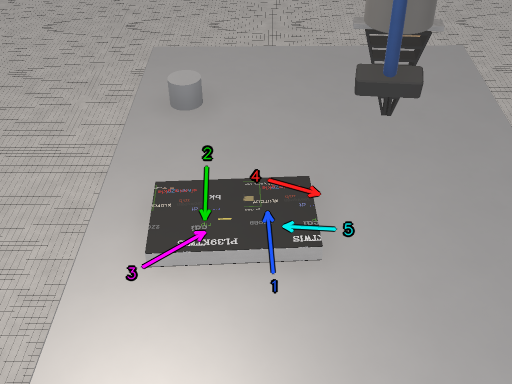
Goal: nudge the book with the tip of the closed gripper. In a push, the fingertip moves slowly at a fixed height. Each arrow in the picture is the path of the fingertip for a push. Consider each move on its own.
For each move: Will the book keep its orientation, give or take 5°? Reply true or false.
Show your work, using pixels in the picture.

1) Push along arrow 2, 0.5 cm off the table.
Center of mass: (233, 218)
Path: (206, 167) to (204, 218)
Looking along the push, its line passes 3.2 cm right of the center of mass.
Pushing on the right turns it counterclockwise.
Answer: false

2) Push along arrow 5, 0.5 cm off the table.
Center of mass: (233, 218)
Path: (334, 229) to (284, 226)
Looking along the push, its line passes 0.3 cm left of the center of mass.
That leaves almost no lever to turn it.
Answer: true
